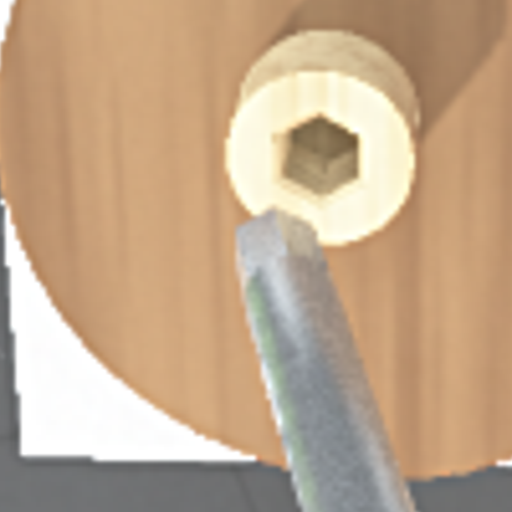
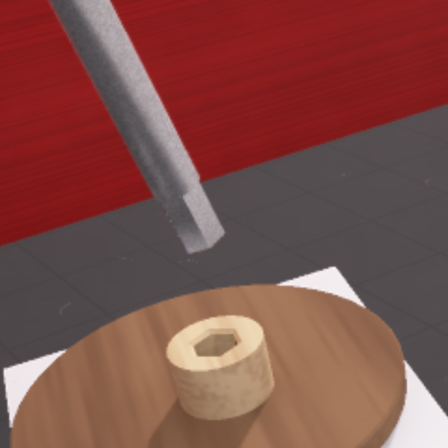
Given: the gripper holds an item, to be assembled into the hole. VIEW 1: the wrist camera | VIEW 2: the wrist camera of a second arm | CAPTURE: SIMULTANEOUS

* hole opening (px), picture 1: [320, 159]
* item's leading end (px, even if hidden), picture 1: [274, 244]
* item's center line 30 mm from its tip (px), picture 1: [329, 418]
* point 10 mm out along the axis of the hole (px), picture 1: [311, 205]
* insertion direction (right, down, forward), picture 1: [0.00, -0.50, 0.86]
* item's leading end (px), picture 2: [205, 241]
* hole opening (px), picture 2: [214, 342]
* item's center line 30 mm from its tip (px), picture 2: [115, 70]
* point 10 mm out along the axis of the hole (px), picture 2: [201, 289]
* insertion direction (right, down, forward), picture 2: [0.24, 0.79, 0.57]
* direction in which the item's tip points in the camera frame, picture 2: [0.45, 0.70, 0.55]
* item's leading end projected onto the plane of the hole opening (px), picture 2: [228, 338]
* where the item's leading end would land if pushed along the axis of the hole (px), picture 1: [293, 157]
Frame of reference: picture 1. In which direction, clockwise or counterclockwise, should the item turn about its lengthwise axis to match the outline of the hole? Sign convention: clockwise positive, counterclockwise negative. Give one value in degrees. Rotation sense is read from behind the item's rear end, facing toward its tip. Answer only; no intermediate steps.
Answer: +2
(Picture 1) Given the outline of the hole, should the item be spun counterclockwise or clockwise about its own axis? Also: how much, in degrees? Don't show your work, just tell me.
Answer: clockwise, 2 deg
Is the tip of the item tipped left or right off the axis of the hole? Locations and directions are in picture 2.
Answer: right
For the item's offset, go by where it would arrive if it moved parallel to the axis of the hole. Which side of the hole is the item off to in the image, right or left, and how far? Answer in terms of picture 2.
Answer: Right, 2.4 mm
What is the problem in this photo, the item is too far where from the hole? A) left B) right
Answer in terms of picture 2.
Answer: B
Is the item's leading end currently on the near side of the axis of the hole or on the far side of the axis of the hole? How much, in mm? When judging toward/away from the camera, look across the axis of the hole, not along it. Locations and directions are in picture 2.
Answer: far side, 0.2 mm
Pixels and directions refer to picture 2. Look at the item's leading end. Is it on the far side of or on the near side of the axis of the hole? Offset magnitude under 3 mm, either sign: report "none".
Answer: none
